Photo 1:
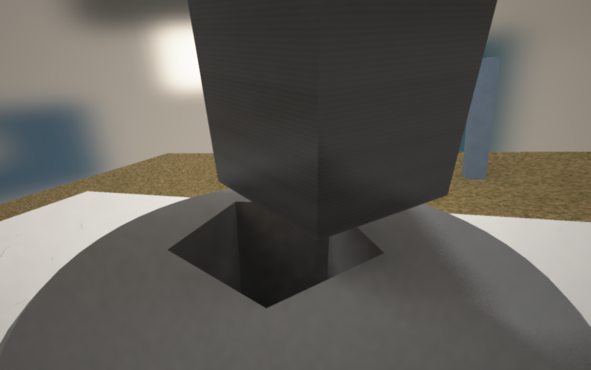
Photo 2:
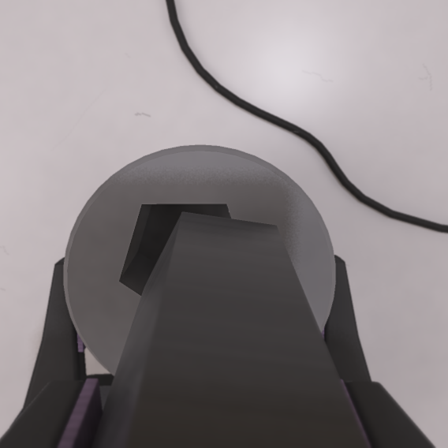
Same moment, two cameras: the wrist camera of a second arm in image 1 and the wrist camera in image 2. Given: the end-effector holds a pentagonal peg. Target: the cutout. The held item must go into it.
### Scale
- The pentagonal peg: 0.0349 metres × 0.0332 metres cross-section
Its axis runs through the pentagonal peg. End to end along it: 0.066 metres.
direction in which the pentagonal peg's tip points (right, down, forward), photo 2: [0.00, -0.33, 0.94]
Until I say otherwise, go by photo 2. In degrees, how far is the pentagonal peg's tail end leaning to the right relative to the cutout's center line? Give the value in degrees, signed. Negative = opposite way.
-1
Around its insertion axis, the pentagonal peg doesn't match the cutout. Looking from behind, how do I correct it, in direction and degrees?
Counter-clockwise by 9°
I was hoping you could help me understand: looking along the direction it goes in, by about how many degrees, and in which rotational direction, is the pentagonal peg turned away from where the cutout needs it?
9° clockwise
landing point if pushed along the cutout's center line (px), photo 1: x=325, y=235
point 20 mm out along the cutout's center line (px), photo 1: x=275, y=124
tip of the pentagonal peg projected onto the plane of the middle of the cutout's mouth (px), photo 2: x=217, y=260
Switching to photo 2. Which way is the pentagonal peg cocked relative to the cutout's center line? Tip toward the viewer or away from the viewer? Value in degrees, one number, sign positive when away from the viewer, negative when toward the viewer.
-10
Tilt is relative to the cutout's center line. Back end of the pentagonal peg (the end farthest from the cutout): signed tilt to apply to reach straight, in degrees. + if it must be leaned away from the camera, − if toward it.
-10°
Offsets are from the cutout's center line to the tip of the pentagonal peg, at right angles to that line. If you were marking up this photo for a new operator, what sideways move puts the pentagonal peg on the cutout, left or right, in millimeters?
Left, 9 mm
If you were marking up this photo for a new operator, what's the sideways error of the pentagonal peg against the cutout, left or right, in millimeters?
Right, 9 mm
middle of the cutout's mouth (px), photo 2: x=185, y=260
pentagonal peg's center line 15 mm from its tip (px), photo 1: x=331, y=78
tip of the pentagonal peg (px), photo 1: x=328, y=171
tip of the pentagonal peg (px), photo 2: x=219, y=275
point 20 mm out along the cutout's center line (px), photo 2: x=180, y=287
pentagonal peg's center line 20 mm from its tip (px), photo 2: x=220, y=328
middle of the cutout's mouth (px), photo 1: x=277, y=234
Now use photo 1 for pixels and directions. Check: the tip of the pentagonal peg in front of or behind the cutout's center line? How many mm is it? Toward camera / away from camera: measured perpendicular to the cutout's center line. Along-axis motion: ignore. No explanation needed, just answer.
0 mm
